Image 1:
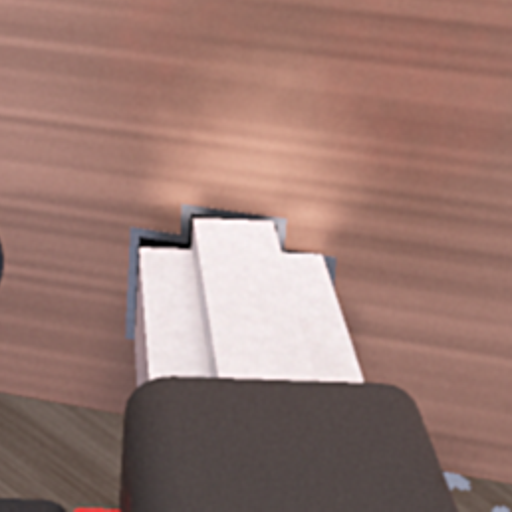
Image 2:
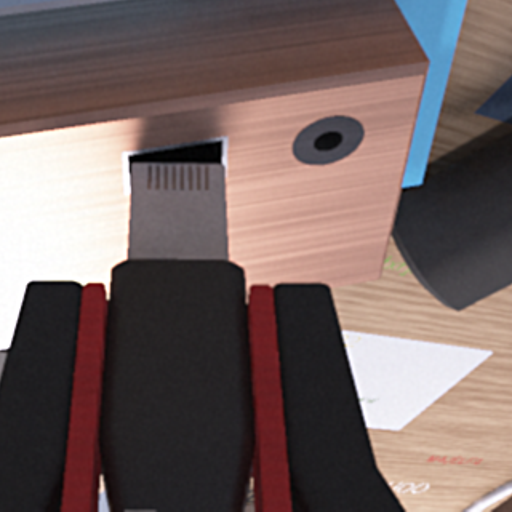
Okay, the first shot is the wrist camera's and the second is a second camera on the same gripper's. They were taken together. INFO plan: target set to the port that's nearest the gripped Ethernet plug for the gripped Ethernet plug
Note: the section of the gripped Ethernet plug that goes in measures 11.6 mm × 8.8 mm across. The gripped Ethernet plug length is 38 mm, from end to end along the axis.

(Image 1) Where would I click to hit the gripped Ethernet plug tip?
(226, 295)

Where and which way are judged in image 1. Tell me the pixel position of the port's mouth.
(228, 298)

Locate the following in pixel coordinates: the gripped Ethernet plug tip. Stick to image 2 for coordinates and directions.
(178, 178)

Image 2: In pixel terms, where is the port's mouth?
(175, 165)

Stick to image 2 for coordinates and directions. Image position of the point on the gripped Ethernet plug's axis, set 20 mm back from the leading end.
(177, 335)

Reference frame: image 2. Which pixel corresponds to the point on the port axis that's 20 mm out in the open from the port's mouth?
(210, 315)

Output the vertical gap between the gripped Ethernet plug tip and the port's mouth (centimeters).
0.12 cm

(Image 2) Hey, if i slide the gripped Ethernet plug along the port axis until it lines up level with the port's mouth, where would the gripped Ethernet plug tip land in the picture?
(176, 170)

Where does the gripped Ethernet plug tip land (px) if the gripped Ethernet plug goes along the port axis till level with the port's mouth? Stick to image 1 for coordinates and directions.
(228, 282)

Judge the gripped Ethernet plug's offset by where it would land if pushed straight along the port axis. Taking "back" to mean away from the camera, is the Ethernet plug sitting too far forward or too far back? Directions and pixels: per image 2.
too far back

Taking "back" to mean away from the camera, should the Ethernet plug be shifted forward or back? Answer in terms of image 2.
forward

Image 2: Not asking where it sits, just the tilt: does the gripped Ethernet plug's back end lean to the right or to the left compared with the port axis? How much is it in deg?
Left, 11°

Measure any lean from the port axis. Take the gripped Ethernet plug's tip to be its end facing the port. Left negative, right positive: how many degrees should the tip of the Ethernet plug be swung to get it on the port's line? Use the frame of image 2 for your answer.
-11°

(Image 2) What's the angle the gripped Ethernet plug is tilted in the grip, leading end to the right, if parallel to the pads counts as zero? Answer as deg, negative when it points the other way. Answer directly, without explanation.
0
